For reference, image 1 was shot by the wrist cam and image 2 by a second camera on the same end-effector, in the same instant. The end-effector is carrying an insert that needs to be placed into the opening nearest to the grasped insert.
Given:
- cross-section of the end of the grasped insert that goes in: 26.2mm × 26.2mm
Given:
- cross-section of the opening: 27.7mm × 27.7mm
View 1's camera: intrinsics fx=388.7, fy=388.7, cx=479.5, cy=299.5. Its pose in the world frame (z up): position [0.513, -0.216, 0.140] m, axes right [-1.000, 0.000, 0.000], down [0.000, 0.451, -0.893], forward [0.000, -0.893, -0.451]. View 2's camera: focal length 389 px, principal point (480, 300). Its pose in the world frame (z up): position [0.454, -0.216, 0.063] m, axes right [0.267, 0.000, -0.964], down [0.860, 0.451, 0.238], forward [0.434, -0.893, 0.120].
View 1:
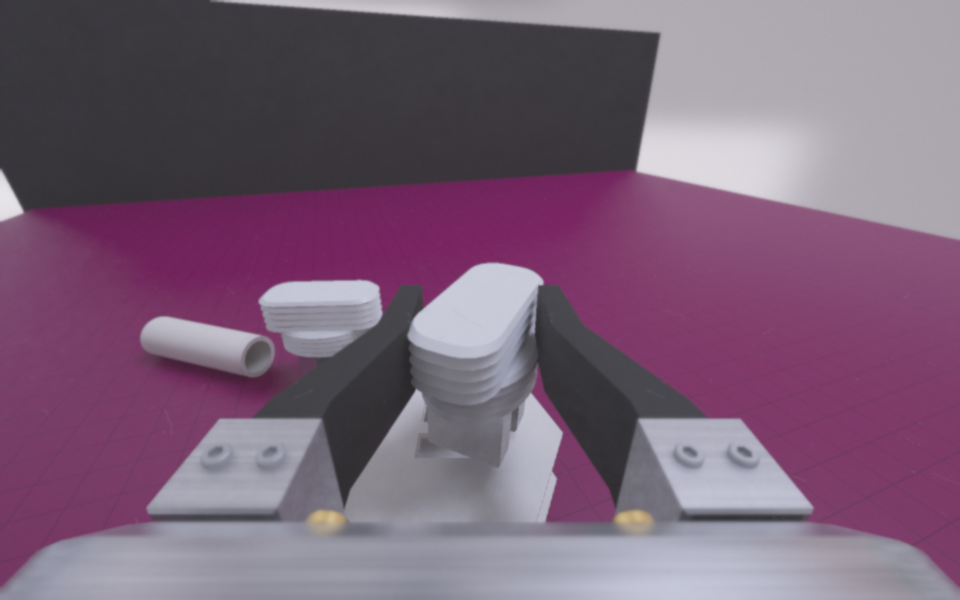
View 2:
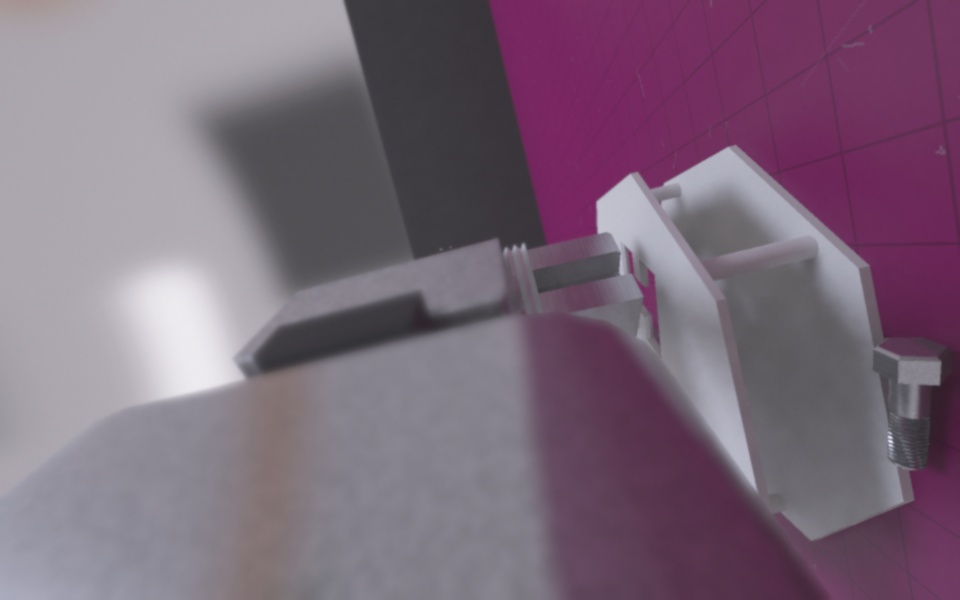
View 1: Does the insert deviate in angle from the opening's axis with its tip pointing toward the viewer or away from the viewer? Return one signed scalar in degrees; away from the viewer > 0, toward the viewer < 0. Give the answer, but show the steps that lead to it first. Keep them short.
Tip at (478, 429)
50 mm back along its center line: (483, 308)
If it were straight, that would be at (477, 307)
The difference has a component of 1.1 px toward the viewer
At about 1.55 px/mm, that's 1.1 / 1.55 = 0.7 mm
Its rear end leans asin(0.7 / 50) = 1° that way, so its tip points away from the viewer
=> 1
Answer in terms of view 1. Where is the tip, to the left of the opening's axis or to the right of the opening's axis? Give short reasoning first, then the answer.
Tip at (478, 429), opening at (457, 427)
Gap along the axis ≈ 7.1 mm
Pushed straight in, it lands at (478, 443)
Its miss has a component of 20.2 px to the right
Scale that way ≈ 2.63 px/mm
Offset = 20.2 / 2.63 = 7.7 mm
=> Right
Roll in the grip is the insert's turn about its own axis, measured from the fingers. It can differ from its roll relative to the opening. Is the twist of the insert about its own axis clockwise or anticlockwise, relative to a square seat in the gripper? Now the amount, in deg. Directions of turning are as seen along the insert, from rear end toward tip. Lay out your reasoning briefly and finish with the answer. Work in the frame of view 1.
Across its tip, its midline runs from (447, 418) to (510, 440)
Square in the fingers, that would run from (443, 428) to (512, 430)
So it's rolled about 23° clockwise
=> 23 deg clockwise
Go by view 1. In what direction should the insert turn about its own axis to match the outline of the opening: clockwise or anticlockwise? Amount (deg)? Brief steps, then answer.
Across its tip, its midline runs from (447, 418) to (510, 440)
Matched to the opening, that would run from (443, 428) to (512, 430)
So it's rolled about 23° clockwise
=> 23 deg anticlockwise
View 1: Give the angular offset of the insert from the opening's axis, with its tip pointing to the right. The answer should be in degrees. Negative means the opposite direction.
-2
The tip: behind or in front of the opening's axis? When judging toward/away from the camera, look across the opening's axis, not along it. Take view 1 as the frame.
In front
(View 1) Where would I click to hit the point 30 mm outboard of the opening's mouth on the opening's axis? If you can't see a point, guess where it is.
(455, 364)
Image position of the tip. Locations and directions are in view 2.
(623, 291)
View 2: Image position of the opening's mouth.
(639, 297)
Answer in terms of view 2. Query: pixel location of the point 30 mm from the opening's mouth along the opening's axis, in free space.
(548, 318)
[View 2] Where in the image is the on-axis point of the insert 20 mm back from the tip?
(556, 306)
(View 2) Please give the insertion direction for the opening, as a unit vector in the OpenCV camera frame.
[0.96, -0.24, -0.12]
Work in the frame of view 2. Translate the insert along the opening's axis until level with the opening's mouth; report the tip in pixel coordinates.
(647, 286)
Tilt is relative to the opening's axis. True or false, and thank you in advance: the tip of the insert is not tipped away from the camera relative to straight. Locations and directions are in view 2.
False
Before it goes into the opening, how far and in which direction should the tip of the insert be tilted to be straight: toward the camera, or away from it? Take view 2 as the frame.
2° toward the camera
